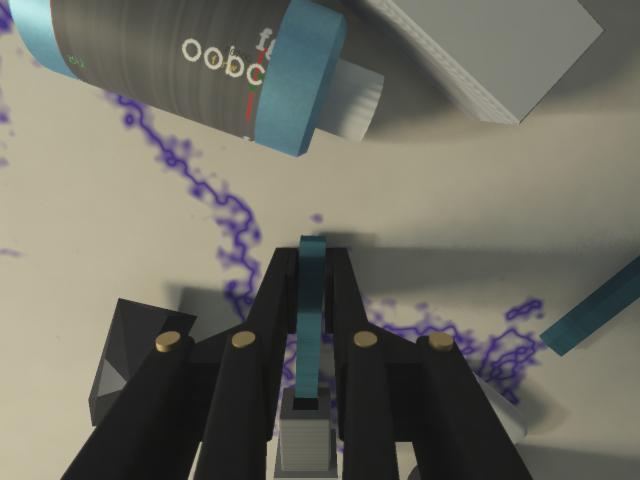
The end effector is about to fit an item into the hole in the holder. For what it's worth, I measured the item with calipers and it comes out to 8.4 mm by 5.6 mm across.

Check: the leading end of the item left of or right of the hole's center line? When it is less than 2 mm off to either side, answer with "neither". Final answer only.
neither
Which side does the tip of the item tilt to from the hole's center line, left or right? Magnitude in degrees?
Left, 3°
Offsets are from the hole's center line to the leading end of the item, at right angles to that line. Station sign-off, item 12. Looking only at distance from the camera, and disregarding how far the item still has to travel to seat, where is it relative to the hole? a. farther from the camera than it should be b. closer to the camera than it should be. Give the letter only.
a
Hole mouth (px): (305, 402)
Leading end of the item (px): (306, 392)
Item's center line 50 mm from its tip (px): (311, 278)
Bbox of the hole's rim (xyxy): [292, 395, 318, 409]
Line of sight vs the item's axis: 46°
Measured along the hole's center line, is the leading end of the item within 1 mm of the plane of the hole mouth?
Yes
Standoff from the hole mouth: 0.4 mm
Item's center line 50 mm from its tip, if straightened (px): (304, 279)
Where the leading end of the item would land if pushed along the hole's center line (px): (306, 393)
